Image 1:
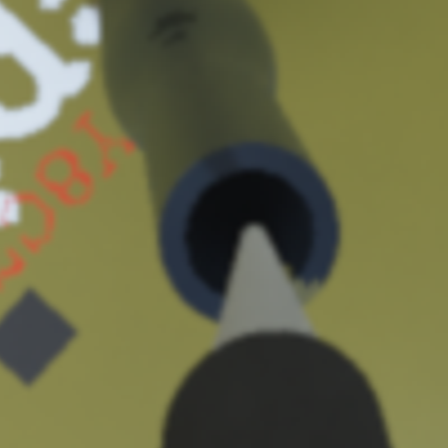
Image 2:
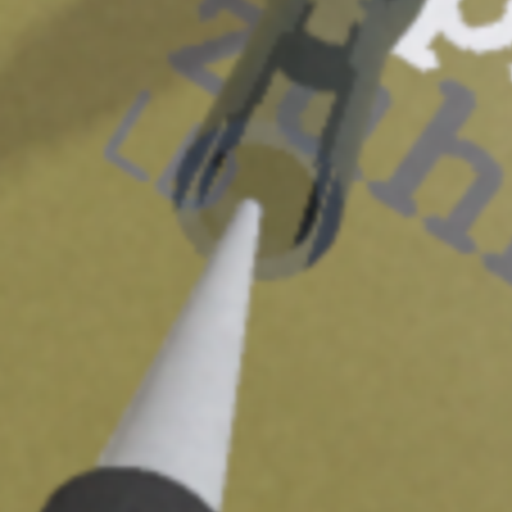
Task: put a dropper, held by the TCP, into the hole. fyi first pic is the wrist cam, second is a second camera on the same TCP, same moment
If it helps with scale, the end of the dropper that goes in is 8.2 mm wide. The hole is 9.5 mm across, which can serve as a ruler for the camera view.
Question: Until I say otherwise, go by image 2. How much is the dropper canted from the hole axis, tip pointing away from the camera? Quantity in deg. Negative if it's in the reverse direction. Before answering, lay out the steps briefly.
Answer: Tip at (249, 209)
30 mm back along its center line: (180, 418)
If it were straight, that would be at (175, 389)
The difference has a component of 25.1 px further from the camera
At about 14.54 px/mm, that's 25.1 / 14.54 = 1.7 mm
Its rear end leans asin(1.7 / 30) = 3° that way, so its tip points nearer to the camera
Answer: -3

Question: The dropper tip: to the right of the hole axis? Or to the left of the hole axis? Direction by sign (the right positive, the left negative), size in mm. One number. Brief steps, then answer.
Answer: Tip at (249, 209), hole at (257, 201)
Gap along the axis ≈ 2.1 mm
Pushed straight in, it lands at (253, 199)
Its miss has a component of 3.7 px to the left
Scale that way ≈ 13.07 px/mm
Offset = 3.7 / 13.07 = 0.3 mm
Answer: -0.3

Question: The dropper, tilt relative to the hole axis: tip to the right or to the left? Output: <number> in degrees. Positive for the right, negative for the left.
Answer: -2
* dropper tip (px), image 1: (254, 238)
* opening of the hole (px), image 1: (249, 234)
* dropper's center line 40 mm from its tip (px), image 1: (271, 418)
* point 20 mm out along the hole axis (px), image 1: (277, 309)
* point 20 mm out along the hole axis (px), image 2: (213, 308)
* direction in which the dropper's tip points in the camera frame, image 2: [0.26, -0.30, 0.92]
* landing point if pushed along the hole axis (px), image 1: (251, 231)
